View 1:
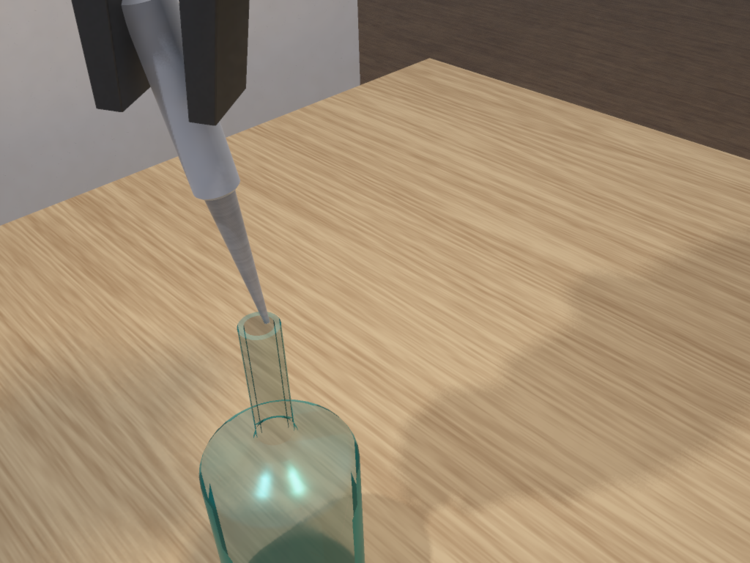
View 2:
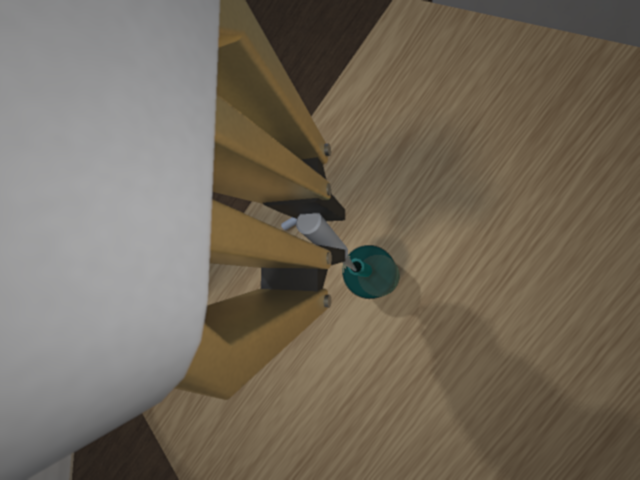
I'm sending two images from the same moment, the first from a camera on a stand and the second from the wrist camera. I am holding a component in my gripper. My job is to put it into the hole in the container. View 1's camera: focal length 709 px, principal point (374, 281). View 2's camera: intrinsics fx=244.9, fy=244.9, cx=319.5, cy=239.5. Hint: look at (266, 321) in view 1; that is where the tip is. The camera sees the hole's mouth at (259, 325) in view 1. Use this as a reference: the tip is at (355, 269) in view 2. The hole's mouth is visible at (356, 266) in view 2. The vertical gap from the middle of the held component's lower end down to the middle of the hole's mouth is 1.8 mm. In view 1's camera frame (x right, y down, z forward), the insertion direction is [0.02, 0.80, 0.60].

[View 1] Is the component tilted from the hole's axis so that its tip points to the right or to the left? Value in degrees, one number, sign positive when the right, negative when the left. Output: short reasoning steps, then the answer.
Tip at (266, 321)
50 mm back along its center line: (210, 171)
If it were straight, that would be at (244, 167)
The difference has a component of 33.9 px to the left
At about 4.09 px/mm, that's 33.9 / 4.09 = 8.3 mm
Its rear end leans asin(8.3 / 50) = 10° that way, so its tip points to the right
Answer: +10
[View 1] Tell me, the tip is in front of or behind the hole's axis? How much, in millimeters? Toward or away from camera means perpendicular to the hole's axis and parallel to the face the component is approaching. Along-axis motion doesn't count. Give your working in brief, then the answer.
View 1: tip at (266, 321), hole at (259, 325)
View 2: tip at (355, 269), hole at (356, 266)
Let g be the gap along the axis, d the offset away from view 1's camera, and s the offset to the right in view 1
s ≈ 2.4 mm
In view 1 it looks 0.6 mm out along the axis: 0.77 g + 0.64 d = 0.6
In view 2 it looks -0.3 mm out along the axis: 0.21 g - 0.73 d - 0.65 s = -0.3
Solving: g = 1.8 mm, d = -1.2 mm
Answer: 1.2 mm in front
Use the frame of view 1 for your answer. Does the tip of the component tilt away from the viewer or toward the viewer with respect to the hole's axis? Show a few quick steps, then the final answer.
If it were straight, the component would be seen about 50° from end-on
It's seen about 53° from end-on
Its rear end leans 53 - 50 = 3° away from the viewer, so its tip points toward the viewer
Answer: Toward
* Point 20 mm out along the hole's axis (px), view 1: (250, 270)
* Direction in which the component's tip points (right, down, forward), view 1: [0.19, 0.78, 0.59]
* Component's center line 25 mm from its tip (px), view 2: (347, 261)
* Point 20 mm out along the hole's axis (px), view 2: (350, 264)
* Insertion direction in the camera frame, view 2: [0.34, 0.18, 0.92]
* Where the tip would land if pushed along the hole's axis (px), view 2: (355, 270)
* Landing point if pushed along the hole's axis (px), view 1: (267, 326)
